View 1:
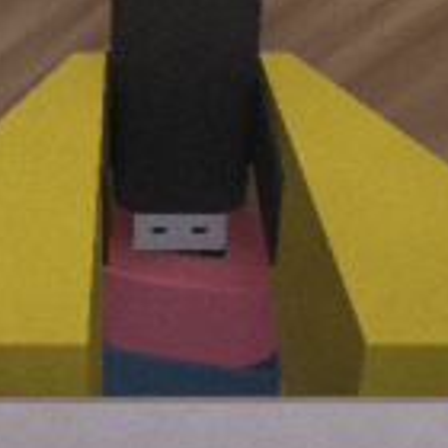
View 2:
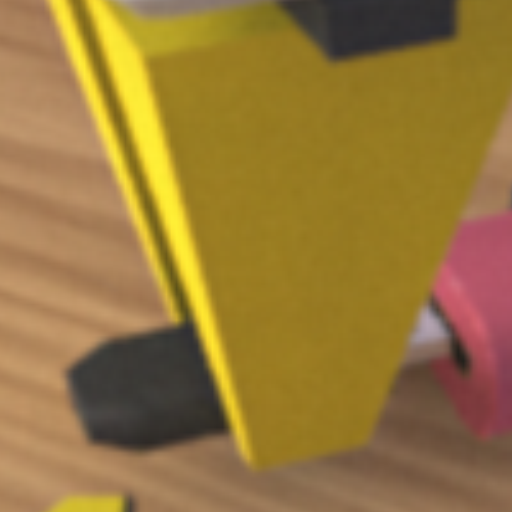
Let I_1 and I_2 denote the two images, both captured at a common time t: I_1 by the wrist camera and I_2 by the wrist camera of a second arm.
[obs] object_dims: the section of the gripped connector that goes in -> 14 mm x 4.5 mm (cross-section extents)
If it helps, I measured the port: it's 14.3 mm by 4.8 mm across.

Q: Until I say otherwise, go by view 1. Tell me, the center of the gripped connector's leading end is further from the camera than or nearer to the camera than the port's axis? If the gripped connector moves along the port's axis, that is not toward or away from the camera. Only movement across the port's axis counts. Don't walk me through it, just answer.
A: nearer
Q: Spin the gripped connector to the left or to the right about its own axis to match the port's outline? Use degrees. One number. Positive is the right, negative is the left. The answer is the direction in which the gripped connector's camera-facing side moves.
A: -11.8
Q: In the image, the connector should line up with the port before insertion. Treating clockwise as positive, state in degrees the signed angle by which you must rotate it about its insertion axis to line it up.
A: +11.8°
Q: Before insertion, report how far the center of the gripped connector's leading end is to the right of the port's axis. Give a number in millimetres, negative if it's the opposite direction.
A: 0
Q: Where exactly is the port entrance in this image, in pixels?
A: [181, 242]
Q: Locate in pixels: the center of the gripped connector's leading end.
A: [178, 241]
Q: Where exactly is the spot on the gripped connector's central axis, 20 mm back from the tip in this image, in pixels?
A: [181, 137]
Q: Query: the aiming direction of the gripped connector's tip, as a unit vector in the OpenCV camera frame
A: [0.00, 0.87, 0.50]
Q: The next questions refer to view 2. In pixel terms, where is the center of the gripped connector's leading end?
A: [431, 324]
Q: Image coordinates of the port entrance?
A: [449, 336]
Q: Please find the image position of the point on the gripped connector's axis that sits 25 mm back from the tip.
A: [259, 364]
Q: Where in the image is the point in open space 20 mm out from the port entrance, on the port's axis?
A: [314, 368]
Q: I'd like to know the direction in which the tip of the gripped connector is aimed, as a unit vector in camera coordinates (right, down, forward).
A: [0.95, -0.23, 0.22]
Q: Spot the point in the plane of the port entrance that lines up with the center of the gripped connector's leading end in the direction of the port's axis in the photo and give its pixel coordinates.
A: [451, 319]
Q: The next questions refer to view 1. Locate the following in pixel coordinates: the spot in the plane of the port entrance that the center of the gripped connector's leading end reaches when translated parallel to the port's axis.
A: [177, 255]
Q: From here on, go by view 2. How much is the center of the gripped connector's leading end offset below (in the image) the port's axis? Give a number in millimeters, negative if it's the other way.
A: -2
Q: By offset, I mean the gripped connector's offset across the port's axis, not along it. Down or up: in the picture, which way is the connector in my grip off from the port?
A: up
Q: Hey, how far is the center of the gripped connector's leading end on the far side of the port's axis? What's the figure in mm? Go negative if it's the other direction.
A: -2
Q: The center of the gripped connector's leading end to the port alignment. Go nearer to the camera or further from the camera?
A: further
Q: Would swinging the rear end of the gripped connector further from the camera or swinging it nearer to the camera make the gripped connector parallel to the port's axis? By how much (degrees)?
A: 0.0°
